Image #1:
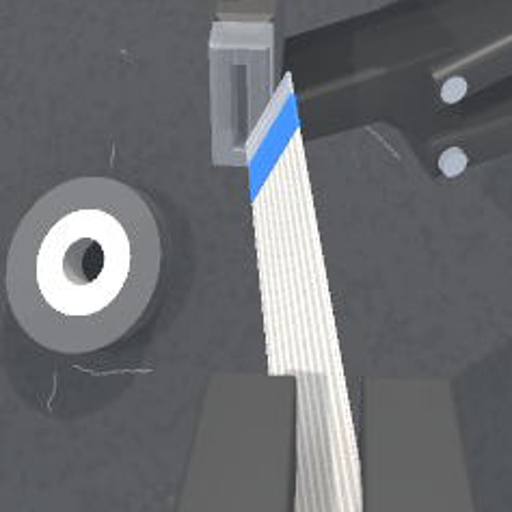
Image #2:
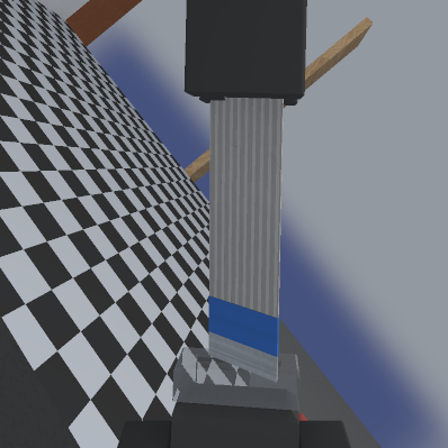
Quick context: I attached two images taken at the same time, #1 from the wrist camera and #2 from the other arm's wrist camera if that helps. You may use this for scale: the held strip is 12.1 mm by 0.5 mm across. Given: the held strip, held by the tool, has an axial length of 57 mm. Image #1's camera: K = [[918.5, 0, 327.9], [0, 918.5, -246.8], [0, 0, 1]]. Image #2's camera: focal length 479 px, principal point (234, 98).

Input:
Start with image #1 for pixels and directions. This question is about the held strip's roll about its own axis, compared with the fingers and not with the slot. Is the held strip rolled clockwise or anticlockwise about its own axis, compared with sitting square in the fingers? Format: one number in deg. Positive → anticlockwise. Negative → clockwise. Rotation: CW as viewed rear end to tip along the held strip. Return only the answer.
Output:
-27
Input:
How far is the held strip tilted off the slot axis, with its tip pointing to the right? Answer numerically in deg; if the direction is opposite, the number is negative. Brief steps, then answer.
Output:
Tip at (267, 108)
30 mm back along its center line: (296, 318)
If it were straight, that would be at (241, 319)
The difference has a component of 54.2 px to the right
At about 10.09 px/mm, that's 54.2 / 10.09 = 5.4 mm
Its rear end leans asin(5.4 / 30) = 10° that way, so its tip points to the left
So: -10
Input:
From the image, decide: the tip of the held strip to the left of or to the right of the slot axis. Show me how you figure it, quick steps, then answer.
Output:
Tip at (267, 108), slot at (240, 108)
Gap along the axis ≈ 0.6 mm
Pushed straight in, it lands at (267, 104)
Its miss has a component of 26.9 px to the right
Scale that way ≈ 7.67 px/mm
Offset = 26.9 / 7.67 = 3.5 mm
So: right
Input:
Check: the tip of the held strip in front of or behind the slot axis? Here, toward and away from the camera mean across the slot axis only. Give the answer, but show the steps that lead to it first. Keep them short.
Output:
Image #1: tip at (267, 108), slot at (240, 108)
Image #2: tip at (241, 367), slot at (238, 360)
Let g be the gap along the axis, d the offset away from image #1's camera, and s the offset to the right in image #1
s ≈ 3.5 mm
In image #1 it looks -0.6 mm out along the axis: 0.66 g + 0.75 d - 0.02 s = -0.6
In image #2 it looks 0.6 mm across the axis (right is positive): -0.98 d - 0.17 s = 0.6
Solving: g = 0.6 mm, d = -1.2 mm
So: in front
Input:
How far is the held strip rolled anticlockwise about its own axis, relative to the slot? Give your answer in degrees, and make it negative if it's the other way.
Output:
-27
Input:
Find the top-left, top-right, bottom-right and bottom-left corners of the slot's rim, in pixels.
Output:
(232, 66), (246, 66), (247, 150), (234, 149)
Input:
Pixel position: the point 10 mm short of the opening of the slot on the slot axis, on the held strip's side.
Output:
(230, 166)
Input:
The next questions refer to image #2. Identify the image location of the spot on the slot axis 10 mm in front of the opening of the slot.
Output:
(239, 297)
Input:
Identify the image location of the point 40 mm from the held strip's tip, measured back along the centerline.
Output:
(245, 111)
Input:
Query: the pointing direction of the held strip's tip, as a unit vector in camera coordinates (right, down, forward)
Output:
[-0.01, 0.99, 0.10]
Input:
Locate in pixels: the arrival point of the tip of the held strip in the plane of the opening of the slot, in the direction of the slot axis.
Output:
(241, 371)
